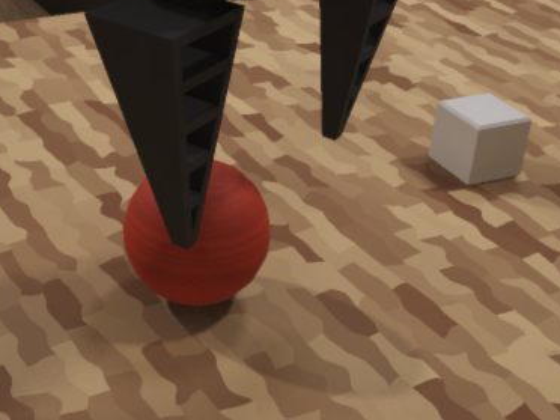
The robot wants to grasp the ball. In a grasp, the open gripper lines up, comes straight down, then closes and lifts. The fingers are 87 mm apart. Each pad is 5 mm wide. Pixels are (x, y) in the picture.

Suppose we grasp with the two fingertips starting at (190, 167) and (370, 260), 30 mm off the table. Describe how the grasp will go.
A finger catches its edge, and pushes it aside.
